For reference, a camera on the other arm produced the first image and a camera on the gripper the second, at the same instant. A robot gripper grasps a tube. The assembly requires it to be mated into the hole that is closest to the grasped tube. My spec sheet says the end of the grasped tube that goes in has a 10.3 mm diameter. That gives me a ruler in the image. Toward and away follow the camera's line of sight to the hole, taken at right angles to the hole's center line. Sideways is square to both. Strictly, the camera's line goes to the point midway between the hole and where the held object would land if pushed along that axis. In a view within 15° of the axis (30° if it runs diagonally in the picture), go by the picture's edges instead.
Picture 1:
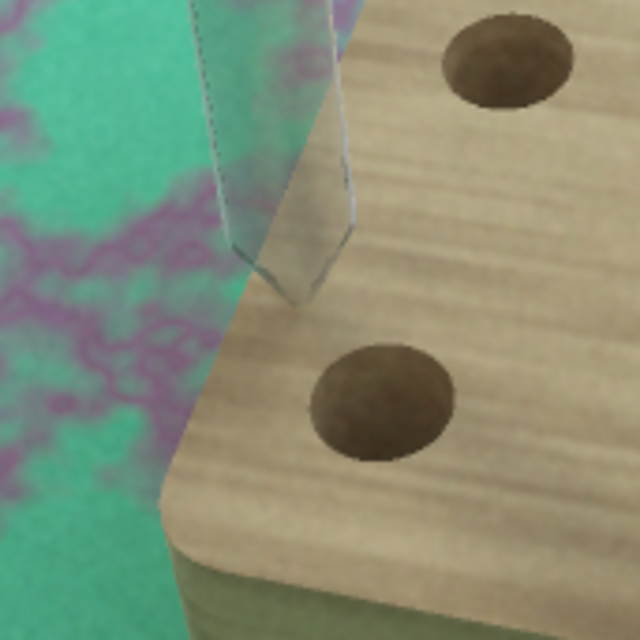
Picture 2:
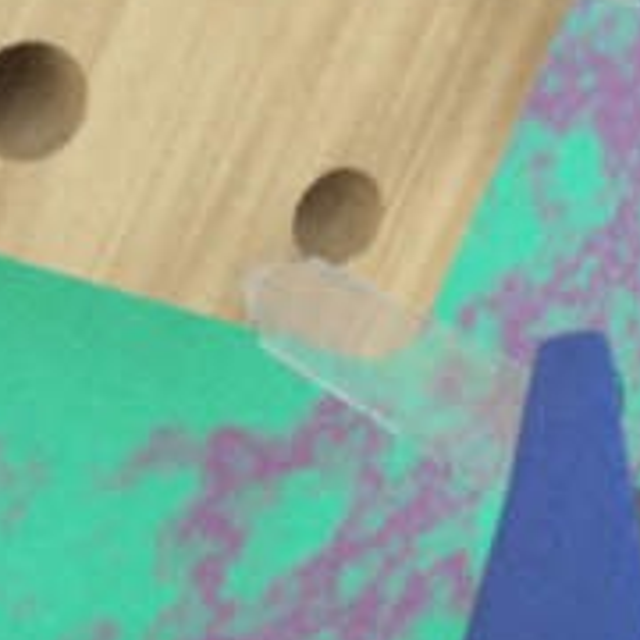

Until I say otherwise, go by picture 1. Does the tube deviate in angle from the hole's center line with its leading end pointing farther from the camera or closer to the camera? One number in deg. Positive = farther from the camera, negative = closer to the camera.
1.7

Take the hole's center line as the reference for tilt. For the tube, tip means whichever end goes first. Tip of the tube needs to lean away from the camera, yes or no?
No

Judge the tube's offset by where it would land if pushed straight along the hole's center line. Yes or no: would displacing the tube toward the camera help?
Yes

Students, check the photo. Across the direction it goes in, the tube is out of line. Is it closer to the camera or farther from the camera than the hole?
Farther

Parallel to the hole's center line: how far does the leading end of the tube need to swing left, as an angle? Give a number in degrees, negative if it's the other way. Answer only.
-1.7

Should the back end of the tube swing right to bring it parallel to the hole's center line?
No

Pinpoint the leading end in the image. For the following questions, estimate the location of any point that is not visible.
(300, 294)

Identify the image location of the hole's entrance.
(382, 401)

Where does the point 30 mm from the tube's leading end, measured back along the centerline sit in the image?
(263, 32)

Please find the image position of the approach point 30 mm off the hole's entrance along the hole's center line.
(336, 133)

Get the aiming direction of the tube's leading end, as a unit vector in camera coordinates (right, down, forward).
[0.08, 0.78, 0.62]

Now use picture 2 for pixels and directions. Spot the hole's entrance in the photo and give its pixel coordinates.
(338, 217)

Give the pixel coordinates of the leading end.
(250, 279)

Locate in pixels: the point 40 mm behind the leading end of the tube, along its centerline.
(492, 420)

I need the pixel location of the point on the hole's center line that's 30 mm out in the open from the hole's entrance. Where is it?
(507, 314)

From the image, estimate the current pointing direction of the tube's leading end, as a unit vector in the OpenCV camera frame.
[-0.67, -0.25, 0.70]

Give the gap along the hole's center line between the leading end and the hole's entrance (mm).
1 mm

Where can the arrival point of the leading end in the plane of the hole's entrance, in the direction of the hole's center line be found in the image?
(244, 275)

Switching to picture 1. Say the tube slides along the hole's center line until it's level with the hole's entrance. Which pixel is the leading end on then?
(302, 304)
